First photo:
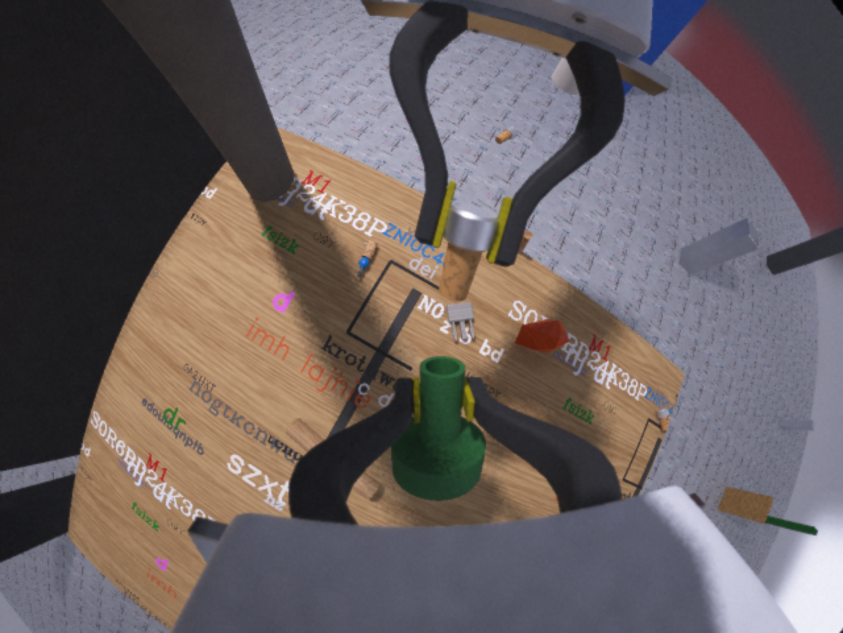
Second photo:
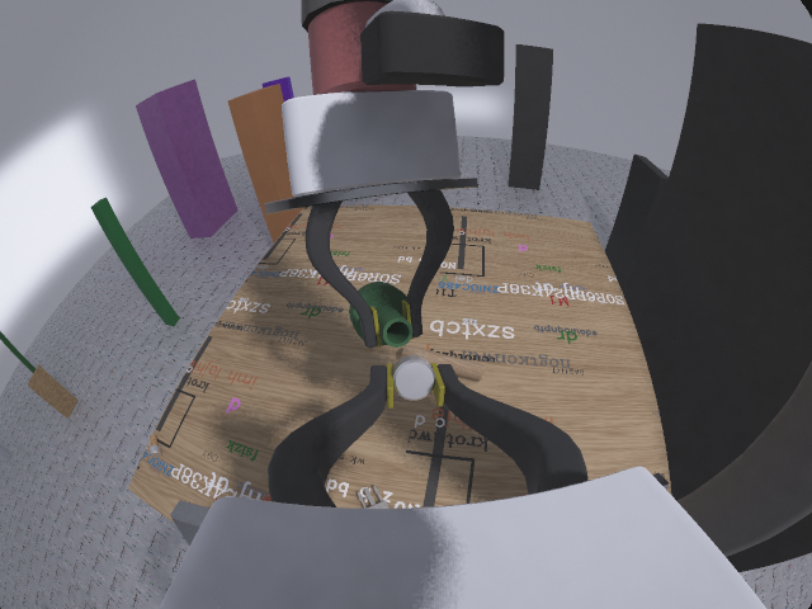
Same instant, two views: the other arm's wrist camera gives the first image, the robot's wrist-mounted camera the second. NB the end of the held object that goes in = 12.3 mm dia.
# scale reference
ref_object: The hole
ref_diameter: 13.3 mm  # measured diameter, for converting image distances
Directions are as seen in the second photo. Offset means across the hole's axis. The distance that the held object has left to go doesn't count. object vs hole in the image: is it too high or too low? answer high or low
low
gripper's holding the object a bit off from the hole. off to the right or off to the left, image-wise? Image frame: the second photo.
to the left
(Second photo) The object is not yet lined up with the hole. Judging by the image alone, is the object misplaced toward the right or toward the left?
Toward the left
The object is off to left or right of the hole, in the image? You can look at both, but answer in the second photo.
Left
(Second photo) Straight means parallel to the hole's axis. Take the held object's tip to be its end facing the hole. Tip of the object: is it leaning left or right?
Right.
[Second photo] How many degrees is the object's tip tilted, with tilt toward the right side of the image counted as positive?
12°
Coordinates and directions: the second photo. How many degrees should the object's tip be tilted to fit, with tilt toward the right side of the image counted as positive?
-12°
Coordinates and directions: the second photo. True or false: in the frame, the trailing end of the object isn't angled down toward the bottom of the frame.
True
